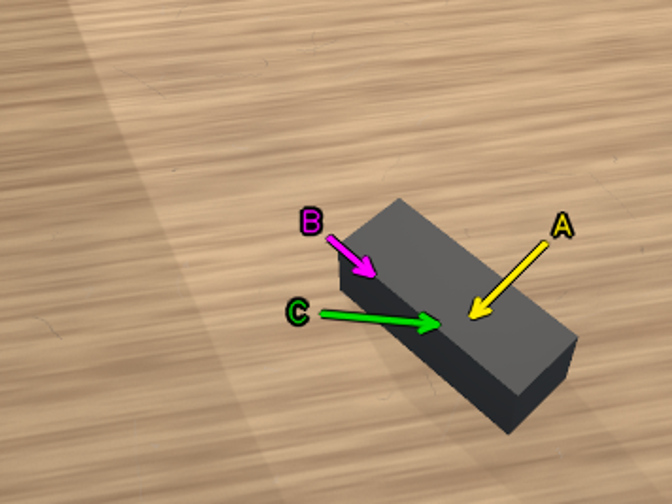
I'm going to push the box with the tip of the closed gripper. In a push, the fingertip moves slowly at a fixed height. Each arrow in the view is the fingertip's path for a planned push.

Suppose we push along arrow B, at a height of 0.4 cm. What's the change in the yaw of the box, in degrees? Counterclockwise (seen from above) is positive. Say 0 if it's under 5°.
0
